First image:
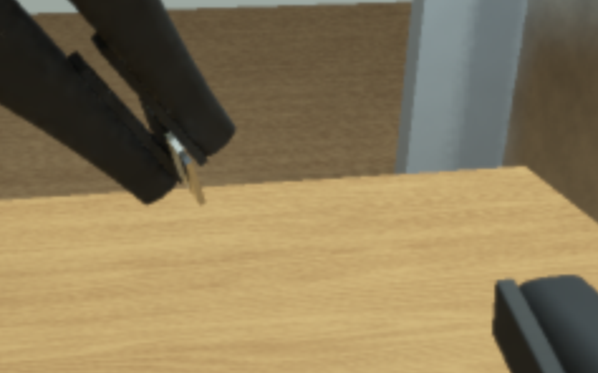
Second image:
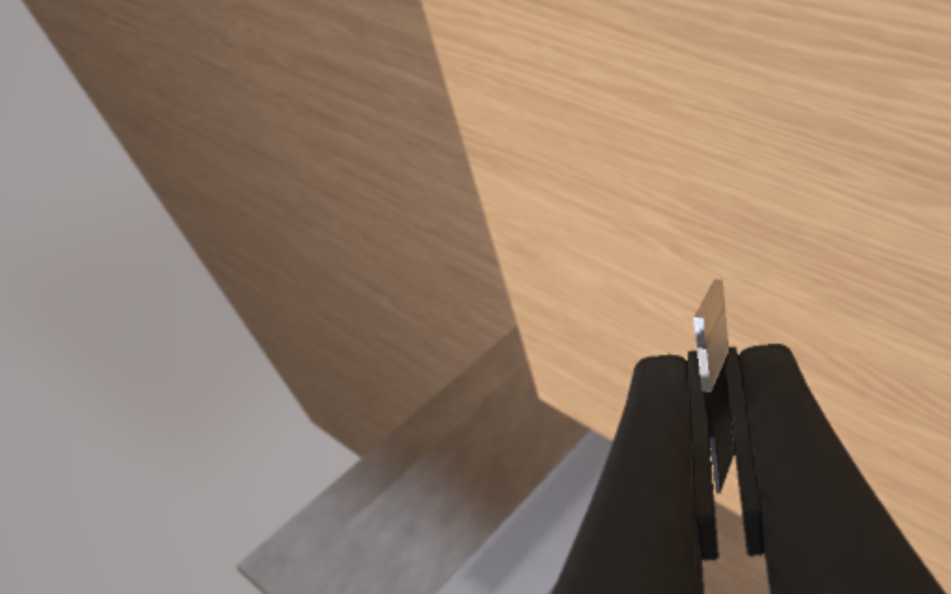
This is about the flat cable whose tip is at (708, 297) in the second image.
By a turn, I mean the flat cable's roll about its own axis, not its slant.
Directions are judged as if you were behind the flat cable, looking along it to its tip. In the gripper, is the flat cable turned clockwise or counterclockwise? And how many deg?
Counterclockwise, 19.1 degrees
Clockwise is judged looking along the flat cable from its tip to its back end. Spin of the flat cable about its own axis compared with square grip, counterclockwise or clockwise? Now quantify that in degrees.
Clockwise, 19.1 degrees
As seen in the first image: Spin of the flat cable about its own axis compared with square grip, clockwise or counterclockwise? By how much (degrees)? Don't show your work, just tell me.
Clockwise, 19.1 degrees
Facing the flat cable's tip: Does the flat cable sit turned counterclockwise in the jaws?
No
